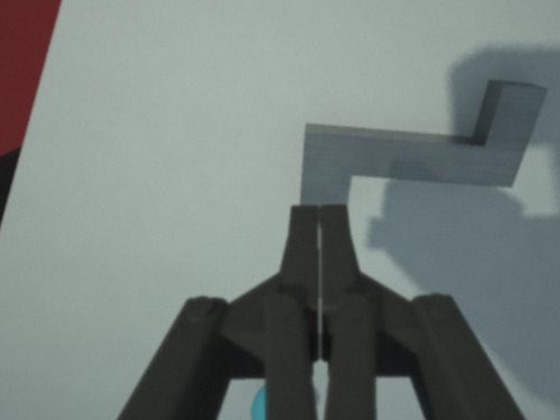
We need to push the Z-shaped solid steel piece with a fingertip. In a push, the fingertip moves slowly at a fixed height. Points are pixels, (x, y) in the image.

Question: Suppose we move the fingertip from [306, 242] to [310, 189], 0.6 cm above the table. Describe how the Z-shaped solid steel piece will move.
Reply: It slides, and turns clockwise by about 15° (seen from above).
